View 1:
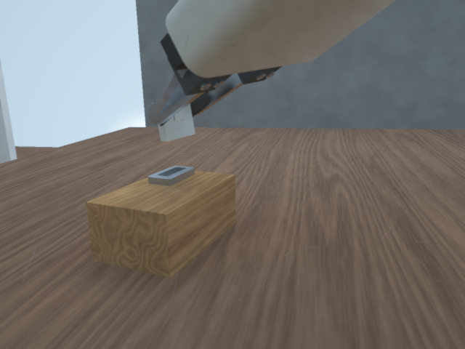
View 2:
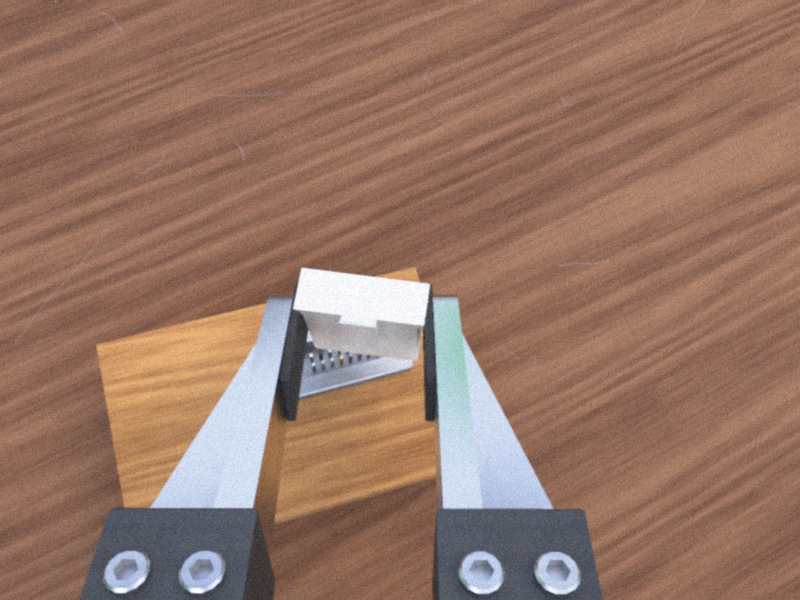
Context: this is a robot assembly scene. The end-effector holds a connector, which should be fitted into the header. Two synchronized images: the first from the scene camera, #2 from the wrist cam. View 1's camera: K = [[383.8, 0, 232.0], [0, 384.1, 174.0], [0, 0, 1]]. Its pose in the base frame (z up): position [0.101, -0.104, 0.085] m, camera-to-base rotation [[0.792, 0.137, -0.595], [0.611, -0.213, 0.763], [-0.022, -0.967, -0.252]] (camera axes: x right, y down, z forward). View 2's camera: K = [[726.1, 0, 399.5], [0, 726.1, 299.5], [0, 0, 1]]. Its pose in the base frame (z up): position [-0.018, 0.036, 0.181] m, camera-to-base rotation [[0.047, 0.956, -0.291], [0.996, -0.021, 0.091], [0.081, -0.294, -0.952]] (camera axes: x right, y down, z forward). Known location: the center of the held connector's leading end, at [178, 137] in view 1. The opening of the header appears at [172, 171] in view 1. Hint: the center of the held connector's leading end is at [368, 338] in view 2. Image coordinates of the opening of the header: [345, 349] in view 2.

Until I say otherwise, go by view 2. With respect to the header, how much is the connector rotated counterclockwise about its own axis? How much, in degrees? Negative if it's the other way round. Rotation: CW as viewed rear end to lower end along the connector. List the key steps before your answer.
Across its lower end, its midline runs from [317, 331] to [419, 344]
Matched to the header, that would run from [318, 352] to [418, 324]
So it's rolled about 24° clockwise
So: -24
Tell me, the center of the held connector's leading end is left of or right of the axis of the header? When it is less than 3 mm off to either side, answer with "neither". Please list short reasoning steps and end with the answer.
Lower end at [368, 338], header at [345, 349]
Gap along the axis ≈ 18.4 mm
Pushed straight in, it lands at [364, 359]
Its miss has a component of 20.0 px right
Scale that way ≈ 4.83 px/mm
Offset = 20.0 / 4.83 = 4.1 mm
So: Right
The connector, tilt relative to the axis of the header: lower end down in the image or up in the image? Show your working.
Lower end at [368, 338]
20 mm back along its center line: [362, 298]
If it were straight, that would be at [373, 307]
The difference has a component of 9.1 px up in the image
At about 6.08 px/mm, that's 9.1 / 6.08 = 1.5 mm
Its rear end leans asin(1.5 / 20) = 4° that way, so its lower end points down in the image
So: Down
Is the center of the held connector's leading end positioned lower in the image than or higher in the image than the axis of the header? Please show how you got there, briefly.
Lower end at [368, 338], header at [345, 349]
Gap along the axis ≈ 18.4 mm
Pushed straight in, it lands at [364, 359]
Its miss has a component of 9.8 px down in the image
Scale that way ≈ 4.71 px/mm
Offset = 9.8 / 4.71 = 2.1 mm
So: Lower
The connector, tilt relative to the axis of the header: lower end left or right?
Right
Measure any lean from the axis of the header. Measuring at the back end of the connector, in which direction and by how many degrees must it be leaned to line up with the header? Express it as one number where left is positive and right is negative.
-5°
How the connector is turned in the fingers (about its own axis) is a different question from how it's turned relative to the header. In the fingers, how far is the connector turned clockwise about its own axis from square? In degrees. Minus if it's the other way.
8
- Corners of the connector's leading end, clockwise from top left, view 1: [160, 141], [189, 133], [195, 134], [166, 142]
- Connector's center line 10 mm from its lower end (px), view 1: [175, 119]
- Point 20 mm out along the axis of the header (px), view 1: [169, 135]
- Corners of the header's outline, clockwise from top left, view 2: [294, 345], [385, 322], [395, 354], [302, 378]
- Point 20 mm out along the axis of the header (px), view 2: [346, 324]
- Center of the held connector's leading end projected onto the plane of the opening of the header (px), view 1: [180, 170]
